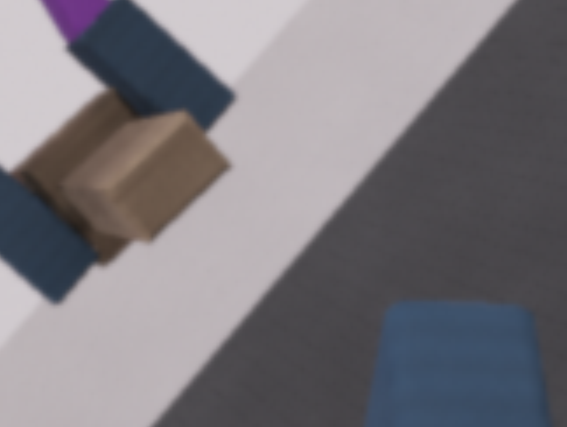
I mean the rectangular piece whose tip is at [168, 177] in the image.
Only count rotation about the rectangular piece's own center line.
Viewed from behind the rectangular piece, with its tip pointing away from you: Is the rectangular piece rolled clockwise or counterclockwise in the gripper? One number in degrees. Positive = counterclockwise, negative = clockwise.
+6
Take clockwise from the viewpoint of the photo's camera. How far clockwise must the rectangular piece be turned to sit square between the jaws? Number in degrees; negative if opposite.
-6
